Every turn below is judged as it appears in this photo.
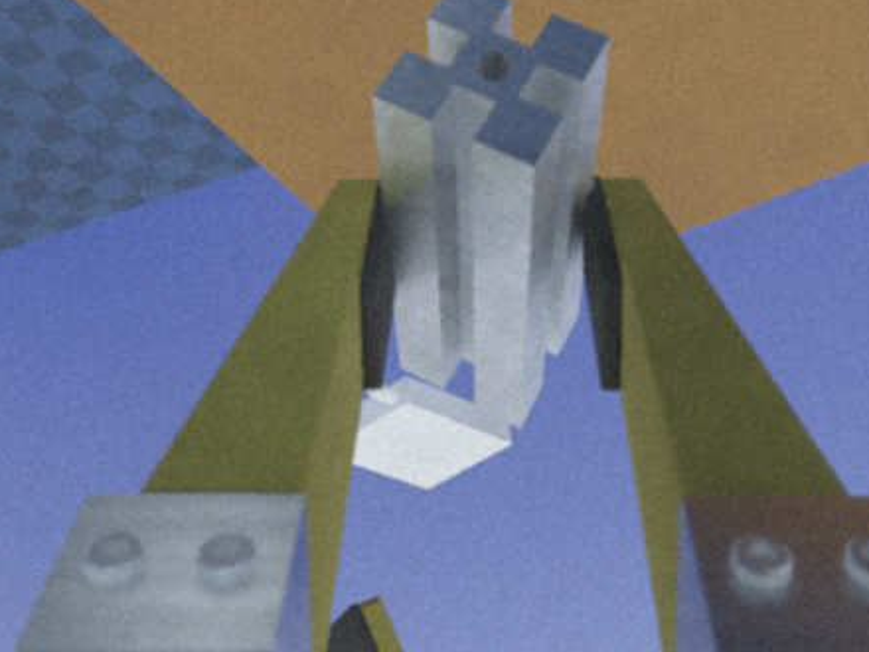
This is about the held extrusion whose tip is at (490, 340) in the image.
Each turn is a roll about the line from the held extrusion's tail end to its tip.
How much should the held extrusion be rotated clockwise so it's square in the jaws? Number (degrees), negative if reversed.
-28

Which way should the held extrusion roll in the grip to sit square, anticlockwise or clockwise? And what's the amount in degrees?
28° anticlockwise
